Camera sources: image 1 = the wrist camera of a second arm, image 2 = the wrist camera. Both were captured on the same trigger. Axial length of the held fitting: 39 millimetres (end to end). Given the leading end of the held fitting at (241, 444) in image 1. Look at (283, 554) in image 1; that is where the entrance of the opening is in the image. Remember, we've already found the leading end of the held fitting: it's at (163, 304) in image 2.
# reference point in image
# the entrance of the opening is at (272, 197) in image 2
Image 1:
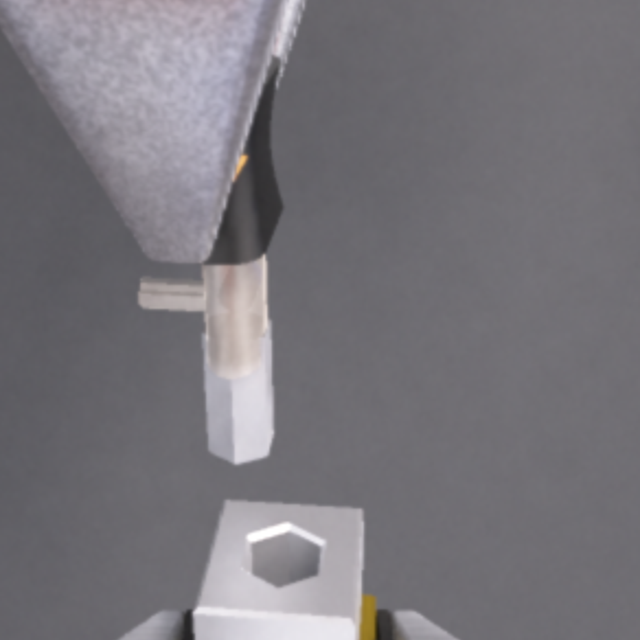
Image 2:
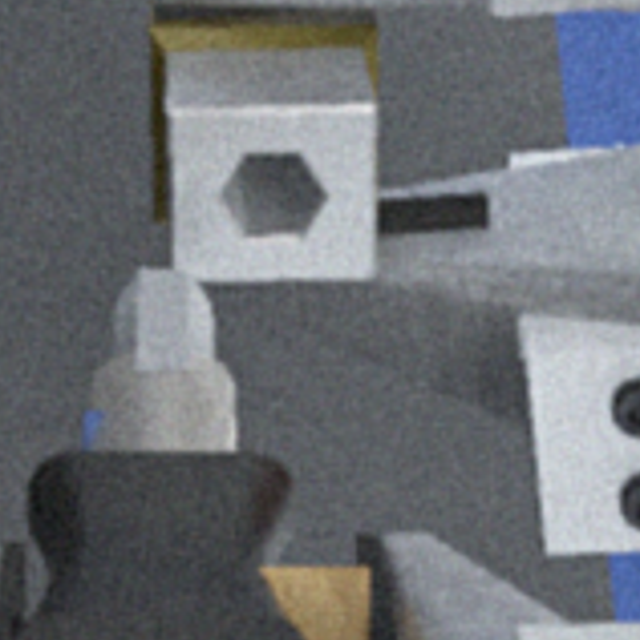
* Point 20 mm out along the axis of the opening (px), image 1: (279, 373)
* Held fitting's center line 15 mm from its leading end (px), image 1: (236, 313)
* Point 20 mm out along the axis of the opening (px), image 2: (288, 337)
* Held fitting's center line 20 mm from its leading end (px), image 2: (161, 468)
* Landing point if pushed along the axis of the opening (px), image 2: (163, 261)
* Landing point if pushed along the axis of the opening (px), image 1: (243, 495)

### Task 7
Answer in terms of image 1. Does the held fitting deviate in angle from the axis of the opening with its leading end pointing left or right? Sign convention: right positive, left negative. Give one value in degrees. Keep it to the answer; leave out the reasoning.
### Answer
0

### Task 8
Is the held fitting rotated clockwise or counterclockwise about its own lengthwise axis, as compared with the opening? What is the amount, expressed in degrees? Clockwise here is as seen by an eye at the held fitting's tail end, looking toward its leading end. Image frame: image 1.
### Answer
2 deg clockwise

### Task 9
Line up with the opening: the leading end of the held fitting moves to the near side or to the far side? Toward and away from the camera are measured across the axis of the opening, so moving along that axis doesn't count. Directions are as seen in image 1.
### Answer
Near side
